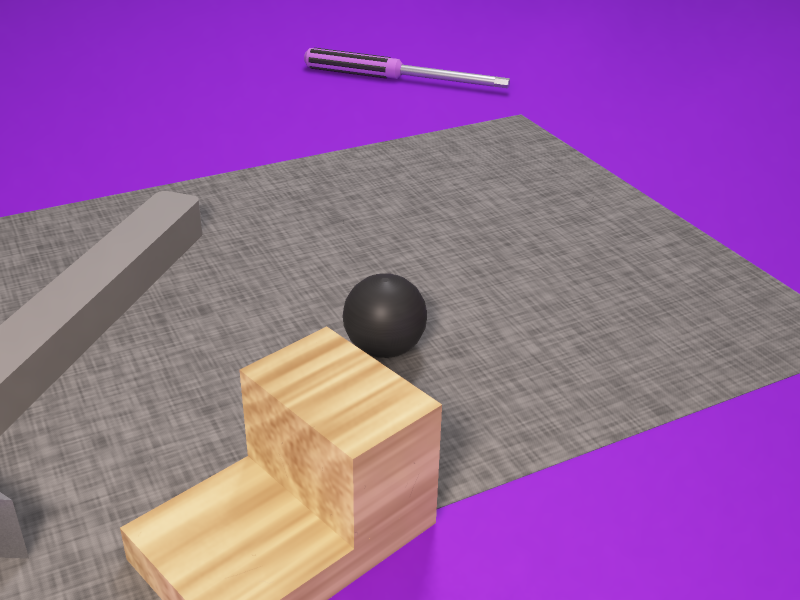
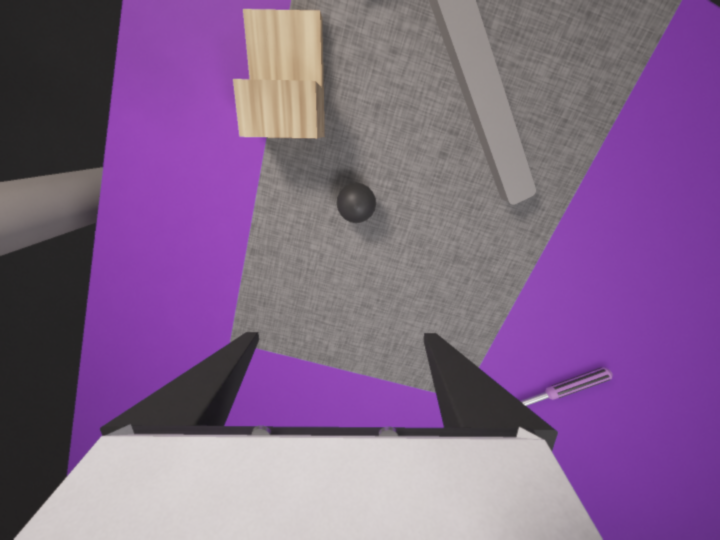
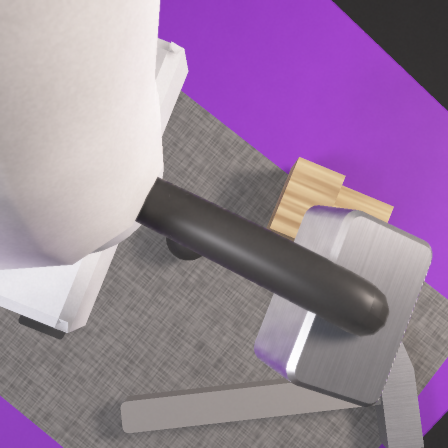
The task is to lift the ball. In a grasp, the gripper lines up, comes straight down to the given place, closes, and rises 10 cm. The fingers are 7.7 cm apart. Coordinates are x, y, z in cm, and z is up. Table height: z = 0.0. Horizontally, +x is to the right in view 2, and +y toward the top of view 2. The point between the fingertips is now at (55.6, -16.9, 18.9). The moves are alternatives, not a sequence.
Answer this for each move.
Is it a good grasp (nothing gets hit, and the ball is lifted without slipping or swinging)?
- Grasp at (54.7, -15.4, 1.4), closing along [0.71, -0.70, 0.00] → No.
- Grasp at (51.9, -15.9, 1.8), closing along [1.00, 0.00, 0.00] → No.
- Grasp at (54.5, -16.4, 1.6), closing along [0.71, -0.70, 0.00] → No.
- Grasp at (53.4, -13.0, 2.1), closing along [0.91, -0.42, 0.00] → No.
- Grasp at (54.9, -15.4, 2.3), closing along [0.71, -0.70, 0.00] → No.
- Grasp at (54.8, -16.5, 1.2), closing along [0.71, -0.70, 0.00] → No.
